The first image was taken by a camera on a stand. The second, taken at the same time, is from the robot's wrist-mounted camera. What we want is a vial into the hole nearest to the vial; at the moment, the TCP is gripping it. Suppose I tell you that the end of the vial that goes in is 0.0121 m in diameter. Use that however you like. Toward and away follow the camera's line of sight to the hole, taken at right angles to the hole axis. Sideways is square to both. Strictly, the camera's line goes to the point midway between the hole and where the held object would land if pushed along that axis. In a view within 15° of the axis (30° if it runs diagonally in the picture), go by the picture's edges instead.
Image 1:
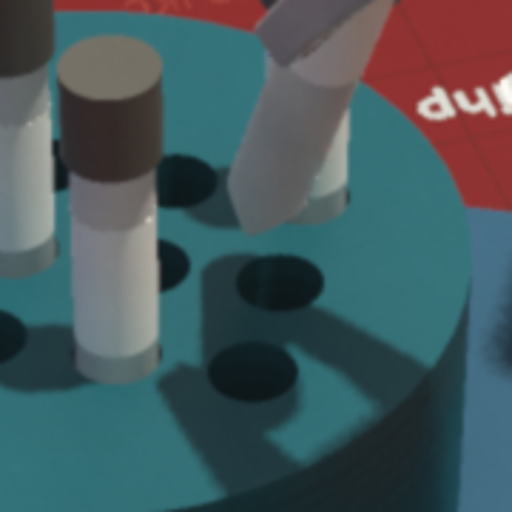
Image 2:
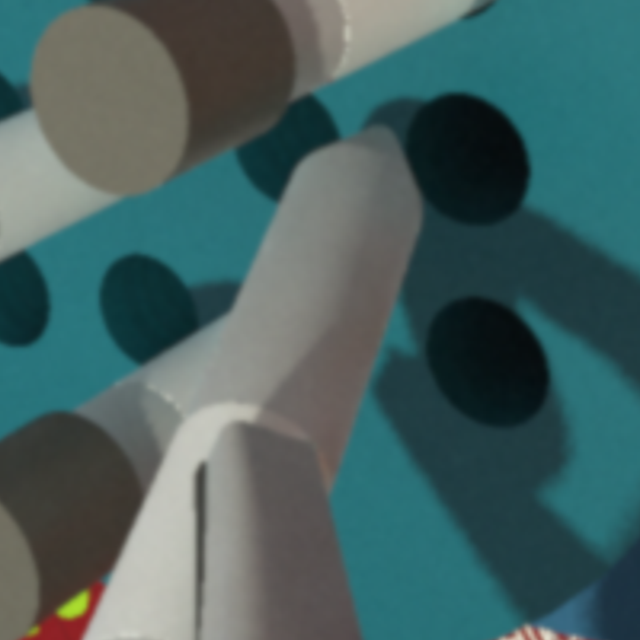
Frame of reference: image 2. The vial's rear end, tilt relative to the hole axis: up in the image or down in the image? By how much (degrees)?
Down, 21 degrees
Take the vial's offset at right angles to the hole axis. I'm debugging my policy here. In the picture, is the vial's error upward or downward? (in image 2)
Upward
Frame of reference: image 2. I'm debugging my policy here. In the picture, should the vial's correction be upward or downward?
Downward
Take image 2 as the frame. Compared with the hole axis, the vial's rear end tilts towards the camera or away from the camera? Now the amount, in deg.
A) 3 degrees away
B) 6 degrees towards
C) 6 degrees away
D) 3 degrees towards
B
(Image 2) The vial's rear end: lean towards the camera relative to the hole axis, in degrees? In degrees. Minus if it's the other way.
+6
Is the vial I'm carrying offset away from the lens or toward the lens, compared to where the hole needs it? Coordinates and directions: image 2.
It's offset away from the lens.
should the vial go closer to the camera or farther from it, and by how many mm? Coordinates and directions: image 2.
closer to the camera, 2 mm
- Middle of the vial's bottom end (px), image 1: (251,226)
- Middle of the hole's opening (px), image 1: (279,282)
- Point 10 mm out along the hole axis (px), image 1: (280,230)
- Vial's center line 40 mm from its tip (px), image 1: (314,76)
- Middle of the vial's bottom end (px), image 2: (380,139)
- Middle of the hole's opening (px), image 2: (466,159)
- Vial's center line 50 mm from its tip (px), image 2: (238,500)
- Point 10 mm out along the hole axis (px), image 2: (415,191)
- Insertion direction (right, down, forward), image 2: [0.59, -0.17, 0.79]
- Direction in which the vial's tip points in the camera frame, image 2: [0.30, -0.41, 0.86]
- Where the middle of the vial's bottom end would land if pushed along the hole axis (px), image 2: (416,119)
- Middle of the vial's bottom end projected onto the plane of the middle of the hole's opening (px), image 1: (251,262)
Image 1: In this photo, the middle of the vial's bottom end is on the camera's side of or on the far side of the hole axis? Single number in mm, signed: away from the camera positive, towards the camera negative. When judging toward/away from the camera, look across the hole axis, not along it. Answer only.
+5
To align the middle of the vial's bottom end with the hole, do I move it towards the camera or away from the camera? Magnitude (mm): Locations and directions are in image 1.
Towards, 5 mm
